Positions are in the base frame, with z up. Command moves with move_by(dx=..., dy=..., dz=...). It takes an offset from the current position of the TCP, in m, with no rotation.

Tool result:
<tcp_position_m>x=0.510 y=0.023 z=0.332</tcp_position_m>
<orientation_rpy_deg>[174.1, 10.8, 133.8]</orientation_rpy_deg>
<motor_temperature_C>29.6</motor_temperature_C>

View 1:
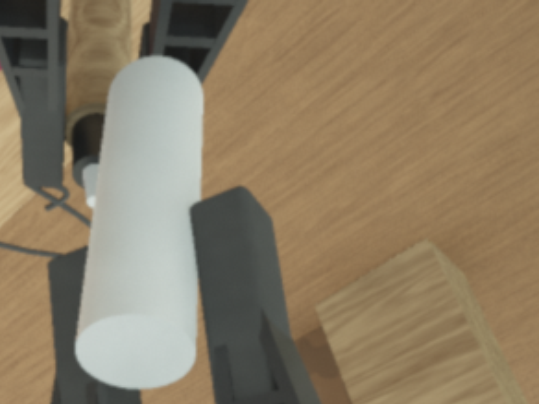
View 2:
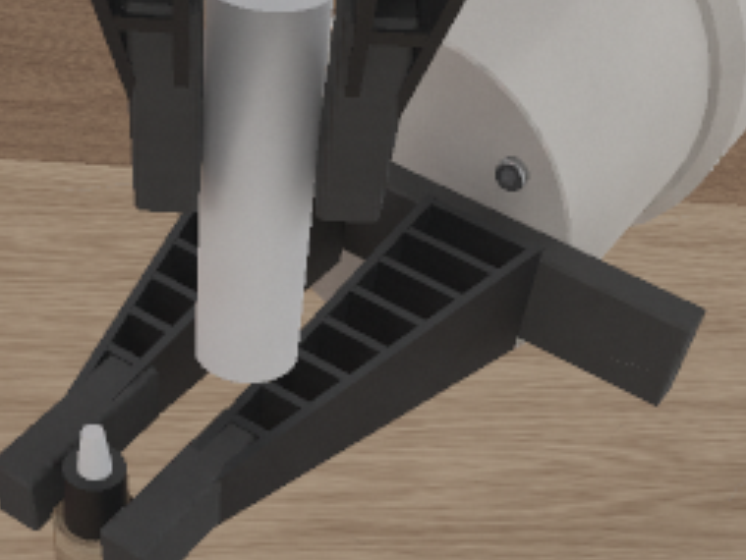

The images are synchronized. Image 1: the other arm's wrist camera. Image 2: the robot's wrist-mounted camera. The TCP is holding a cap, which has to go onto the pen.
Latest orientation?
[174.1, 10.8, 133.8]
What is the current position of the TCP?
x=0.510 y=0.023 z=0.332
